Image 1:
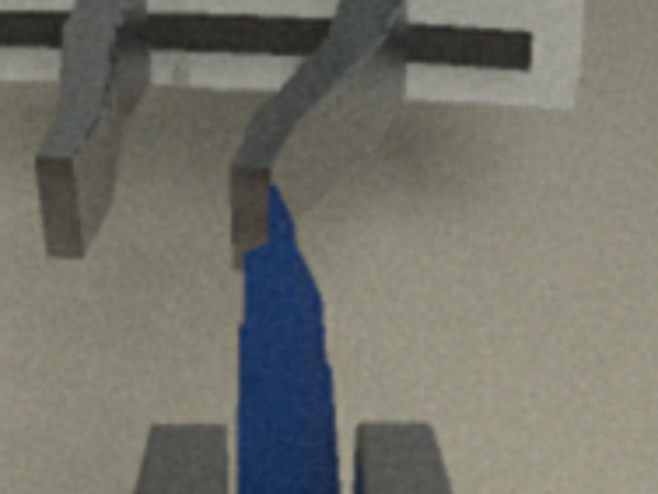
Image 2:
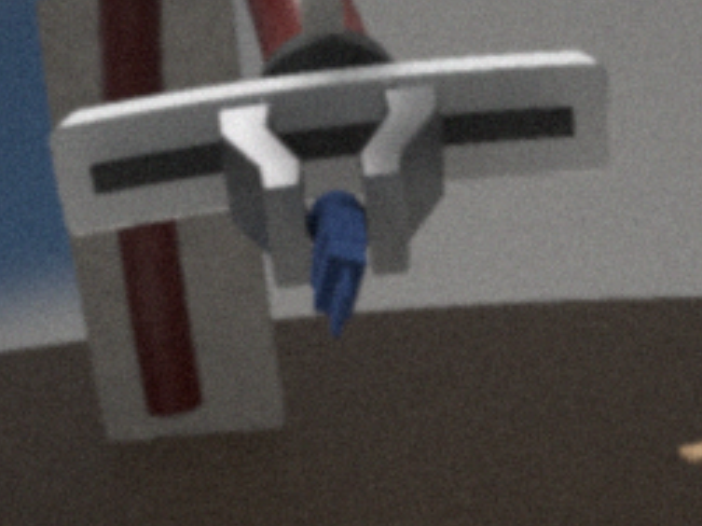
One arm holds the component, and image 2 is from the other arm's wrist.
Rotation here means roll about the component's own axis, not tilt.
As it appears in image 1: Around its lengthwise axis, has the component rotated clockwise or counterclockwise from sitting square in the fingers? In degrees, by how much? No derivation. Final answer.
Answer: counterclockwise, 22 degrees
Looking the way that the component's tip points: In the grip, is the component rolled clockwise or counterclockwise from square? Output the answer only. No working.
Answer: counterclockwise
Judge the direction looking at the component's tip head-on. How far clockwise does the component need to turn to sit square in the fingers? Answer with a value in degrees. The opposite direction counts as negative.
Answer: -22
